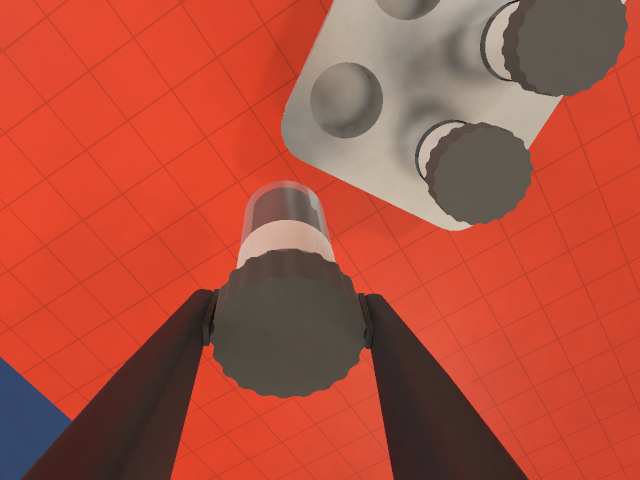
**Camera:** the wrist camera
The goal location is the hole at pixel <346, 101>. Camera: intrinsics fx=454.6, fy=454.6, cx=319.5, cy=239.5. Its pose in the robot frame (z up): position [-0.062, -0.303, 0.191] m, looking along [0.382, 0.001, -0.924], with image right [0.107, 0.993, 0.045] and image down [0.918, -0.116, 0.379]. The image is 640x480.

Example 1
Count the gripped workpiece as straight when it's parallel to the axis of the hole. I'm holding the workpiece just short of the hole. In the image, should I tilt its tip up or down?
Down

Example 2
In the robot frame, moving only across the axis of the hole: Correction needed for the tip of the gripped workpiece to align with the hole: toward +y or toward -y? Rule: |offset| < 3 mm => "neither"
+y

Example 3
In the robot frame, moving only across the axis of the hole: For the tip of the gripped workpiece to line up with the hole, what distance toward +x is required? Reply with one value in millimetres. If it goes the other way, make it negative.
-28.6
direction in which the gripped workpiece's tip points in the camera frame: [-0.09, -0.46, 0.89]

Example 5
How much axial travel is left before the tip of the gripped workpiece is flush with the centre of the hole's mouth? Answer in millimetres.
Hard to tell from nearly end-on: roughly 18 to 36 mm. A side view would settle it.

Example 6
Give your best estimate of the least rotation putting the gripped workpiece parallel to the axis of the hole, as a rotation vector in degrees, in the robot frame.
[2, -5, 0]

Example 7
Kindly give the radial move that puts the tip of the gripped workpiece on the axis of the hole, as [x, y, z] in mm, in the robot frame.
[-28.6, 24.8, 0.0]
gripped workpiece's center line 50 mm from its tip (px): (288, 313)
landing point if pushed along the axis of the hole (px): (286, 188)
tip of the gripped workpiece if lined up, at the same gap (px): (357, 112)
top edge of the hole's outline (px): (347, 62)
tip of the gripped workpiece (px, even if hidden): (284, 216)
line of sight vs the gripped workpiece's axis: 24 degrees
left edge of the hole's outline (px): (310, 101)

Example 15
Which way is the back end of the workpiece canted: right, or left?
It's canted right.

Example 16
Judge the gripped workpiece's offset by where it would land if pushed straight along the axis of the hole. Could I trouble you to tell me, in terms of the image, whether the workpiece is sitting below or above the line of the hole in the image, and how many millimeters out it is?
Below, 31.1 mm
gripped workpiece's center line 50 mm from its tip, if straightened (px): (278, 296)
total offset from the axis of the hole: 37.8 mm
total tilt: 5 degrees
